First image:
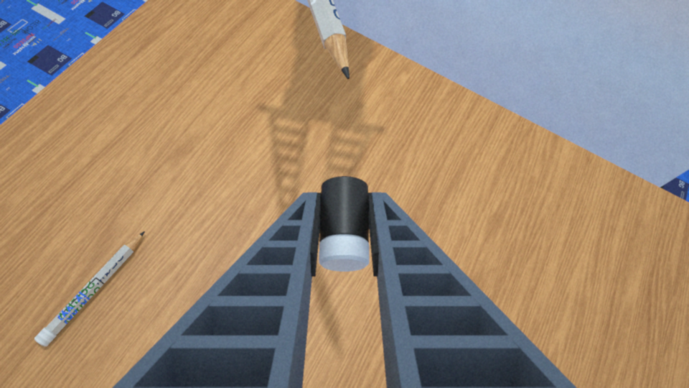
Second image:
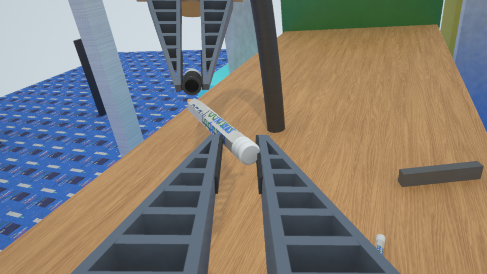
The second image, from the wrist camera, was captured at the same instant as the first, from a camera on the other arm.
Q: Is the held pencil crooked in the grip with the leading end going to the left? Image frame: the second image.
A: yes
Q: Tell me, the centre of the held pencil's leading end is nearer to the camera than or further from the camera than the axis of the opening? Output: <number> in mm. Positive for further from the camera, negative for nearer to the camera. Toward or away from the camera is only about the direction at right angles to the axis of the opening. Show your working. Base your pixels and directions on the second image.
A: The second image: leading end at (187, 99), opening at (191, 86)
The first image: leading end at (348, 78), opening at (344, 186)
Let g be the gap along the axis, d the offset away from the second image's camera, and s the offset to the right in the second image
s ≈ -1.8 mm
In the second image it looks 10.2 mm out along the axis: 0.28 g + 0.96 d + 0.01 s = 10.2
In the first image it looks 42.7 mm out along the axis: 0.9 g - 0.43 d - 0.08 s = 42.7
Solving: g = 46.0 mm, d = -2.8 mm
Final answer: -2.8
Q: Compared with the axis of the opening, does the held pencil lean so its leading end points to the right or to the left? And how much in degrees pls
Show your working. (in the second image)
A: Leading end at (187, 99)
50 mm back along its center line: (209, 118)
If it were straight, that would be at (184, 126)
The difference has a component of 23.7 px to the right
At about 1.67 px/mm, that's 23.7 / 1.67 = 14.2 mm
Its tail end leans asin(14.2 / 50) = 16° that way, so its leading end points to the left
Final answer: left, 16°
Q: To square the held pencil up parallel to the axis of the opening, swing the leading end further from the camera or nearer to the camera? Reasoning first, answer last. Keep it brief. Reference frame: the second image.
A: Leading end at (187, 99)
50 mm back along its center line: (209, 118)
If it were straight, that would be at (184, 126)
The difference has a component of 9.5 px nearer to the camera
At about 1.53 px/mm, that's 9.5 / 1.53 = 6.2 mm
Its tail end leans asin(6.2 / 50) = 7° that way, so its leading end points further from the camera
Final answer: nearer
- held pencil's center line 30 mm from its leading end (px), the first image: (327, 20)
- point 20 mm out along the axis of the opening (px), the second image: (190, 93)
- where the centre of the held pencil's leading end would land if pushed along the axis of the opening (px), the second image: (190, 82)
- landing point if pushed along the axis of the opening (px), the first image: (348, 182)
